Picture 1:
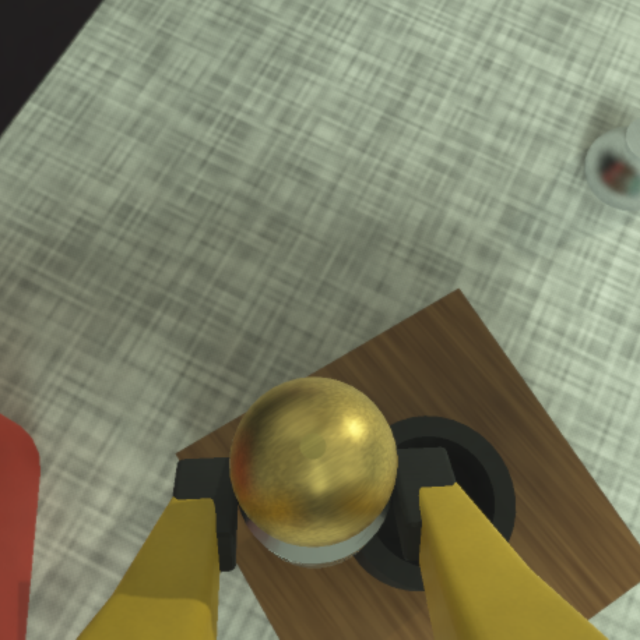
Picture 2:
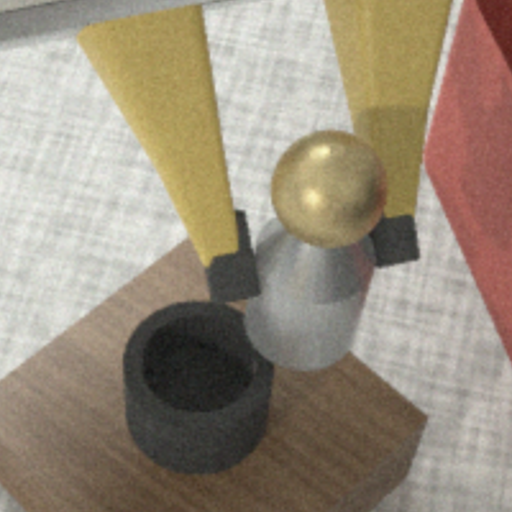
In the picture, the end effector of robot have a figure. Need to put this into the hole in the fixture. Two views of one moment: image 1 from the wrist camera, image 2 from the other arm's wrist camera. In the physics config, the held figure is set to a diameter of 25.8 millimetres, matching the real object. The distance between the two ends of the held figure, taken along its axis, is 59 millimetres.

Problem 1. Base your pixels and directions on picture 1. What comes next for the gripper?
Move the figure 24.0 mm right and 0.8 mm toward the top of the picture. Then guide it straight in.
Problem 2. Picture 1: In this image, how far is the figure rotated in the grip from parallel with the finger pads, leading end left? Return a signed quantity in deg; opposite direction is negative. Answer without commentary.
-2.4
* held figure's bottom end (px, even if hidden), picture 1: (315, 499)
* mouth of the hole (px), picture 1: (431, 500)
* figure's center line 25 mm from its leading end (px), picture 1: (314, 482)
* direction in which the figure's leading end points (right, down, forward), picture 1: [-0.03, 0.33, 0.94]
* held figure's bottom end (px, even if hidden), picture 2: (300, 324)
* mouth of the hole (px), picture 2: (198, 362)
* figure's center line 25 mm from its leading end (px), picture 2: (314, 258)
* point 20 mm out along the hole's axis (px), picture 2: (200, 315)
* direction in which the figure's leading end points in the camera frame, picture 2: [-0.03, 0.51, 0.86]
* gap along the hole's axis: 8.0 mm
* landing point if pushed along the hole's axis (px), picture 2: (297, 342)
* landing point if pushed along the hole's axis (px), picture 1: (314, 503)
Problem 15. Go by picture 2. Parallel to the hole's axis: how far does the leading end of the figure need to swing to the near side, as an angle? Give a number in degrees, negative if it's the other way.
-0.5
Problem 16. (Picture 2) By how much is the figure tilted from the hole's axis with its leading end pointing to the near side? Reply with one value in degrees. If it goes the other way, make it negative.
0.5
